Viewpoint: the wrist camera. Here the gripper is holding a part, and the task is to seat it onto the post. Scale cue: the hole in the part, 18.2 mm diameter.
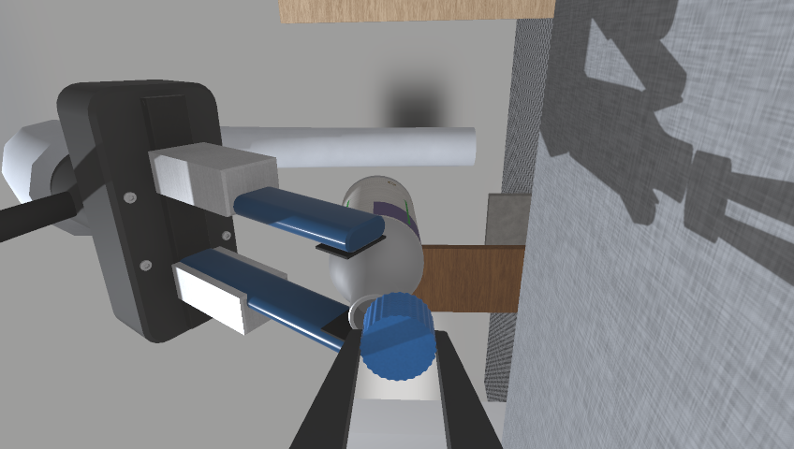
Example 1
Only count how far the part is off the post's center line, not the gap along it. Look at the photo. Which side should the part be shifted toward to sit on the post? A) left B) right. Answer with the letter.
A
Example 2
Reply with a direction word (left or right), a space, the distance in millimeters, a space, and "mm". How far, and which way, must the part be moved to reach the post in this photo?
left 7.3 mm
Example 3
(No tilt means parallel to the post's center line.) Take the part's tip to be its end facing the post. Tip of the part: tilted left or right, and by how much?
Right by 3°
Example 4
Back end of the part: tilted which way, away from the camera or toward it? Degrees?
Toward the camera, 4°
